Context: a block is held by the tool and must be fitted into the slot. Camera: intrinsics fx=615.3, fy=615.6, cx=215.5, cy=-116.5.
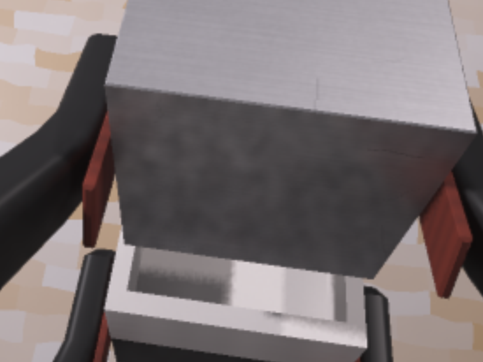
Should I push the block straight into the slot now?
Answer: Yes. It's lined up and straight, so guide it straight in.

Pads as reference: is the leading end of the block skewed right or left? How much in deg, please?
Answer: 0.0 degrees
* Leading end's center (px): (251, 191)
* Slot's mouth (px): (240, 238)
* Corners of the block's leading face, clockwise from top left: (149, 115), (363, 144), (372, 280), (124, 245)
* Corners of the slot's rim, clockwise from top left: (150, 166), (341, 192), (347, 322), (126, 290)
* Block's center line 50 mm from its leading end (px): (286, 38)
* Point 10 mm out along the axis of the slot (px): (245, 220)
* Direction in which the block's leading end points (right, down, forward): [-0.06, 0.74, 0.67]
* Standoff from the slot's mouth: 24.8 mm
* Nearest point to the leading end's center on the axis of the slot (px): (251, 191)
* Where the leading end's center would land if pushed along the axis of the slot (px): (240, 238)
